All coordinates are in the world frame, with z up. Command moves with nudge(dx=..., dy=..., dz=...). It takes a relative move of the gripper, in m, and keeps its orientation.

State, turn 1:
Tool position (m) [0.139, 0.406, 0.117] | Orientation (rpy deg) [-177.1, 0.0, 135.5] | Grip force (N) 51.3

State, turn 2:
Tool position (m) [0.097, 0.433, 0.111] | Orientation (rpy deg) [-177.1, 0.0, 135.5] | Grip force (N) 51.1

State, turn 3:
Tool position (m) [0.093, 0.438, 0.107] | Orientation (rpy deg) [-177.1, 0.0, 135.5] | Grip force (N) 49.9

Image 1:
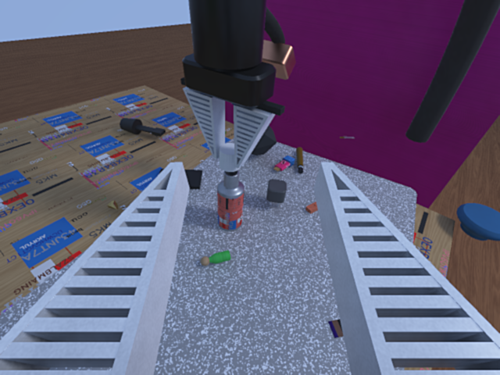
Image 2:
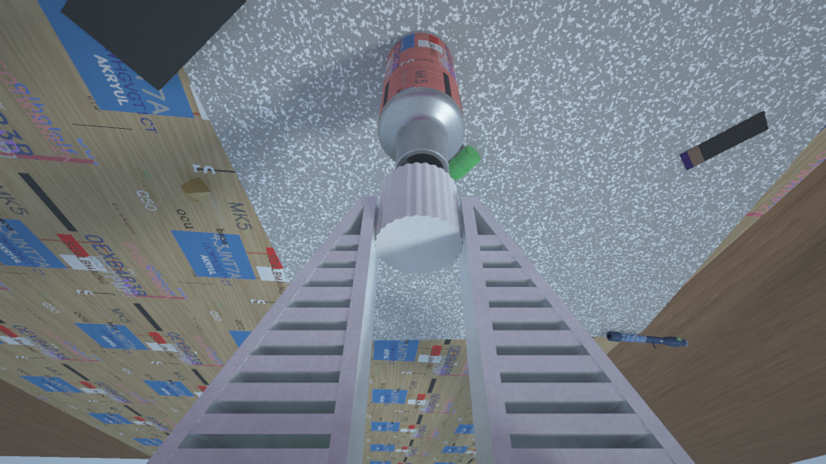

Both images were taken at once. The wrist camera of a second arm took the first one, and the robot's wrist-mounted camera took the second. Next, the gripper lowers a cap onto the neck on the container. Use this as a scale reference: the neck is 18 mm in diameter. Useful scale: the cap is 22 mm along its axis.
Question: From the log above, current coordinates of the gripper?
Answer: [0.093, 0.438, 0.107]
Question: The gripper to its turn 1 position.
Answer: nudge(dx=0.046, dy=-0.032, dz=0.010)
